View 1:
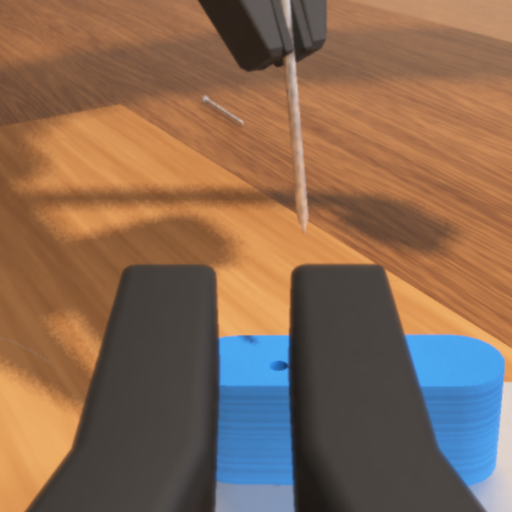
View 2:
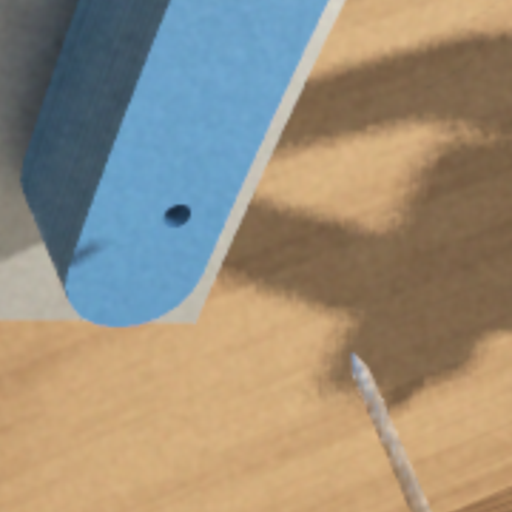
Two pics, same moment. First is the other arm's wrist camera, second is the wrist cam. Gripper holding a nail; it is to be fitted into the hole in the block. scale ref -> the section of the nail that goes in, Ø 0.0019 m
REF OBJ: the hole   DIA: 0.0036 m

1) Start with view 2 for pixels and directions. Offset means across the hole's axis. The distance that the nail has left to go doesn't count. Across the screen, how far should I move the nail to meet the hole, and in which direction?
9 mm to the left

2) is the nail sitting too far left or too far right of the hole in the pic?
too far right

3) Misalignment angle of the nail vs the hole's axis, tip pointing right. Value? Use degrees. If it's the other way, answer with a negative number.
6.4

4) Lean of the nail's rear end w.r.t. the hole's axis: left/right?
left
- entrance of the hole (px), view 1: [278, 365]
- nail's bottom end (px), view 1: [304, 233]
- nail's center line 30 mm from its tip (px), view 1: [288, 54]
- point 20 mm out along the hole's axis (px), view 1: [275, 273]
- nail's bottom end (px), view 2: [352, 353]
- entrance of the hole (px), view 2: [177, 216]
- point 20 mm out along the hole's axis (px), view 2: [235, 322]
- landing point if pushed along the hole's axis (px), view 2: [247, 184]
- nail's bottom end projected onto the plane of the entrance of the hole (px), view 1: [307, 387]

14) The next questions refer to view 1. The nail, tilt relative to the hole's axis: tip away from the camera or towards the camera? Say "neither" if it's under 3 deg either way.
towards

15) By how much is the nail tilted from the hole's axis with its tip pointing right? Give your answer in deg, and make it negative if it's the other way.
3.5

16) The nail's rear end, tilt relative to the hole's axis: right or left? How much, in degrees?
left, 3.5 deg
